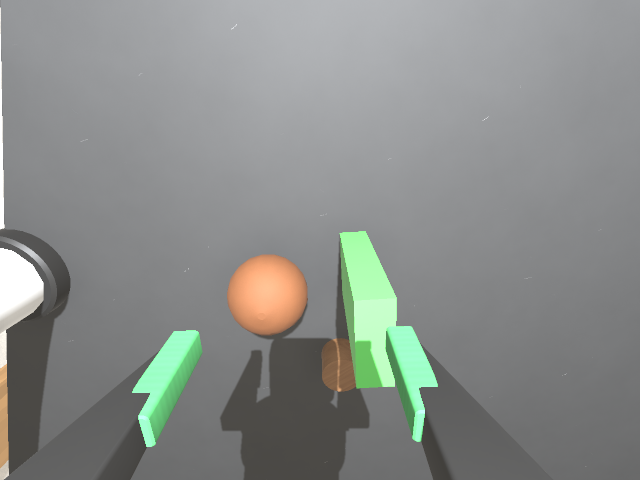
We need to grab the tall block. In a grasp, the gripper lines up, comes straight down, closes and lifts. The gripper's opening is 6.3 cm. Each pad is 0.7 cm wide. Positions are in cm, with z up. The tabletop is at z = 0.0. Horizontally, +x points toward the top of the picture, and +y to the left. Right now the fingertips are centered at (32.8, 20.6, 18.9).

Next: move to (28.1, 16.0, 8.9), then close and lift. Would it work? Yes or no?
Yes
